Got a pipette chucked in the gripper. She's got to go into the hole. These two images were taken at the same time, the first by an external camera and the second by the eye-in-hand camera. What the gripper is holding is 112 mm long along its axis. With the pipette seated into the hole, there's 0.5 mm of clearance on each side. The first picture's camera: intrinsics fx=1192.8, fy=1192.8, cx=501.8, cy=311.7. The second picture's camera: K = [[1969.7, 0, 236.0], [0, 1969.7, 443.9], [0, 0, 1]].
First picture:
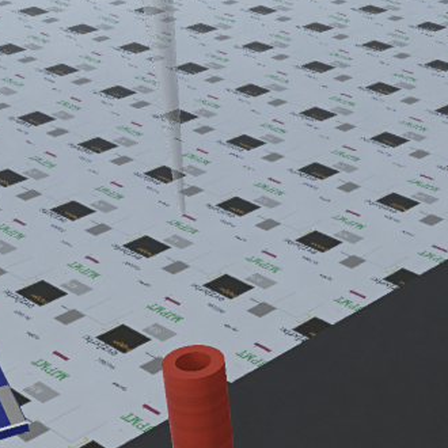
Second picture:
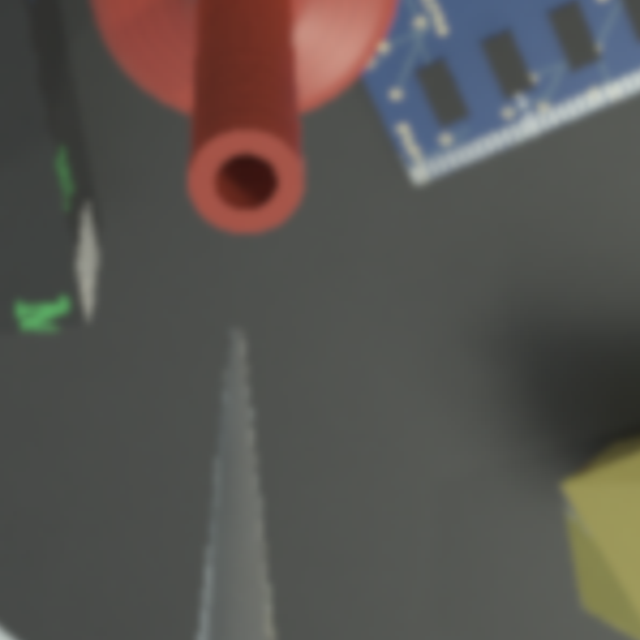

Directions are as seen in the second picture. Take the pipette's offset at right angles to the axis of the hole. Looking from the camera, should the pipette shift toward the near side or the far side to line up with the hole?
Far side

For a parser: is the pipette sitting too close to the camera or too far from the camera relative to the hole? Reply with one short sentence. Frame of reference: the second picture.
It is too close to the camera.

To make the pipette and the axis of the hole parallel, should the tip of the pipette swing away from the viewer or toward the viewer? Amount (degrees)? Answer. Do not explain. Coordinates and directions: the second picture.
0 deg

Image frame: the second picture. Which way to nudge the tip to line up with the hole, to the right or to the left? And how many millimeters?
1 mm right

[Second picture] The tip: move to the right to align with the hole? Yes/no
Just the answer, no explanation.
yes
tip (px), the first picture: (182, 212)
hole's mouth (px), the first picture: (193, 361)
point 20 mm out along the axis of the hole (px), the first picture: (183, 278)
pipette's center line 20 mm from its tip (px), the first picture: (170, 115)
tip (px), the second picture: (236, 333)
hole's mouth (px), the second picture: (246, 182)
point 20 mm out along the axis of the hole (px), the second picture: (246, 271)
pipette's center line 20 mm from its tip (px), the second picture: (236, 451)
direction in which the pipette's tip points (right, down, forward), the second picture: [0.00, -0.57, 0.82]
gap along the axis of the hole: 34 mm
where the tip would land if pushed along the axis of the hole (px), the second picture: (236, 172)
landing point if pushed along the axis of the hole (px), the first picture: (199, 358)

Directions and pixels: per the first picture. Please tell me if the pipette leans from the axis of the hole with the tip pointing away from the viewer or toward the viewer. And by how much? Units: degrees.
0 deg
